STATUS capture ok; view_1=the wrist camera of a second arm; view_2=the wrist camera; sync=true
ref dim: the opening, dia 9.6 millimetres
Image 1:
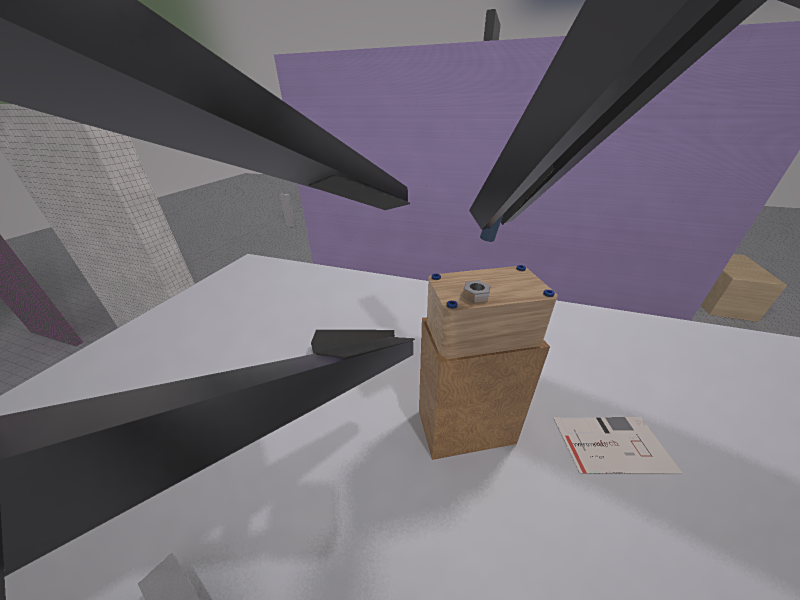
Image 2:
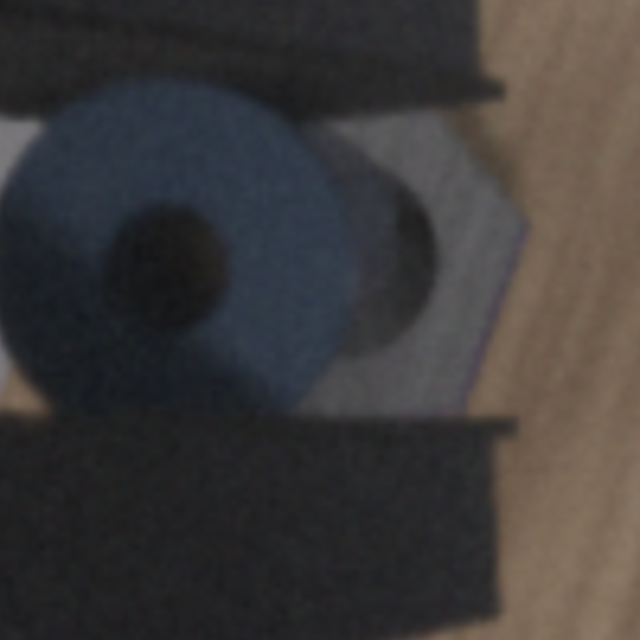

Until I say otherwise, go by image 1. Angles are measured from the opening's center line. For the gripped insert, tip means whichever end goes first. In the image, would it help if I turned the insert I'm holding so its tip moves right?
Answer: Yes
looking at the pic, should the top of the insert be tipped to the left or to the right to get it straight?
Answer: left
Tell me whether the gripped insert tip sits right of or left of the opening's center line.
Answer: right
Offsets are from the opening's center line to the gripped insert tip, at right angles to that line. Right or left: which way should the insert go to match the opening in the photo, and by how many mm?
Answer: Left, 1.6 mm
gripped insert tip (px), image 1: (487, 238)
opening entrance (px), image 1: (477, 286)
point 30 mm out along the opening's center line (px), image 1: (483, 242)
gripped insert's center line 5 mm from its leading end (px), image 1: (489, 230)
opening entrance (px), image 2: (334, 257)
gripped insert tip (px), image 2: (284, 233)
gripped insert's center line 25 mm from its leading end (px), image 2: (168, 267)
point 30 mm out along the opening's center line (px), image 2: (312, 204)
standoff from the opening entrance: 32.6 mm
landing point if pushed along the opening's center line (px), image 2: (313, 286)
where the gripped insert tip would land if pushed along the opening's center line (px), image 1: (479, 286)
